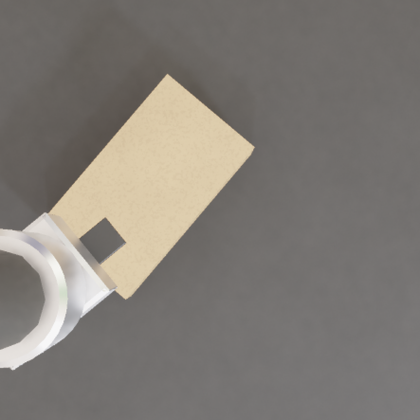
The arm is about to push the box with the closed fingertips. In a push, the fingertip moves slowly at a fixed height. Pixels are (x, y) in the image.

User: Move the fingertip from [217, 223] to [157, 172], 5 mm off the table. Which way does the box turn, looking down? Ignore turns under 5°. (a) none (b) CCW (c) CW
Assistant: b
